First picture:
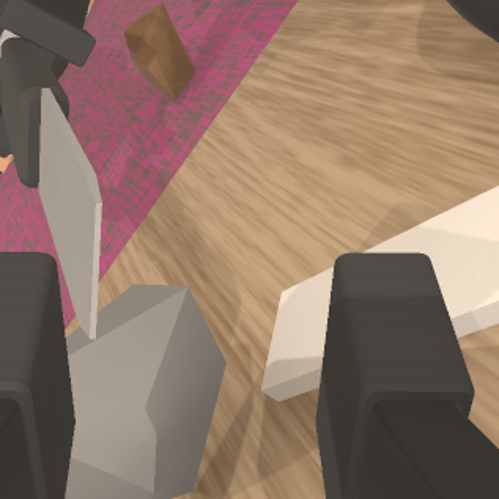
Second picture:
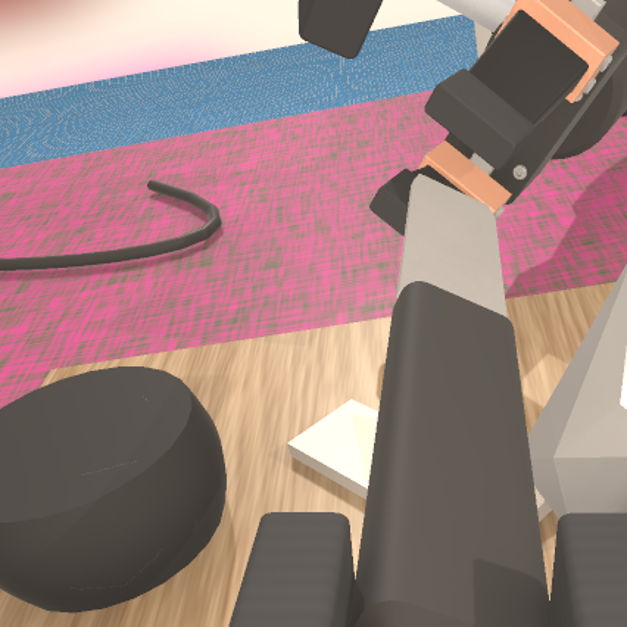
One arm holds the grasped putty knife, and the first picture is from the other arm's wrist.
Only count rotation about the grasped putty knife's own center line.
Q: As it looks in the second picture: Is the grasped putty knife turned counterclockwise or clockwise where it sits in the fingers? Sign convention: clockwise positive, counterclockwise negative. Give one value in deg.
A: 25

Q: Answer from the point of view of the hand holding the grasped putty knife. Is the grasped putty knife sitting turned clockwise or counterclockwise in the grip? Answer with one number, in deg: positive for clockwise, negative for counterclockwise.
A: 25

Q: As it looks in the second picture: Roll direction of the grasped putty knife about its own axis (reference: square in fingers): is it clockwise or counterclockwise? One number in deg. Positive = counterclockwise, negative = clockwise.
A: -25

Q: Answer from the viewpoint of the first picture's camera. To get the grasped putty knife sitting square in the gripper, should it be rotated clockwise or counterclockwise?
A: clockwise
